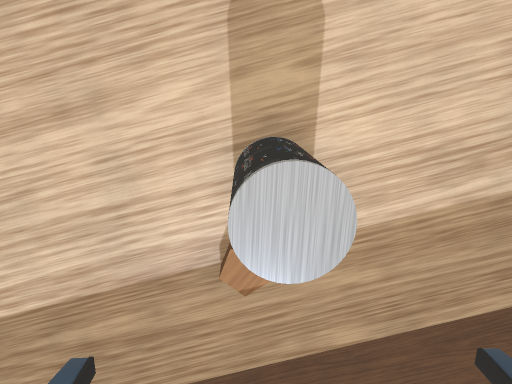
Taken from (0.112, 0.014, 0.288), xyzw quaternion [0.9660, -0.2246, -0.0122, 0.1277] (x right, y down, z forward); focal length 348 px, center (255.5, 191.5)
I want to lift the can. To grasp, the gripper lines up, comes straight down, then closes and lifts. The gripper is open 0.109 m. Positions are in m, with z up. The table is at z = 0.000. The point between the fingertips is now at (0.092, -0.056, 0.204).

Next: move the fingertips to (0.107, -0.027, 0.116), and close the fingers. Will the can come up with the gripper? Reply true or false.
false

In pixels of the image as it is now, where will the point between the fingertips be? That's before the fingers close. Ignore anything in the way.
(269, 181)
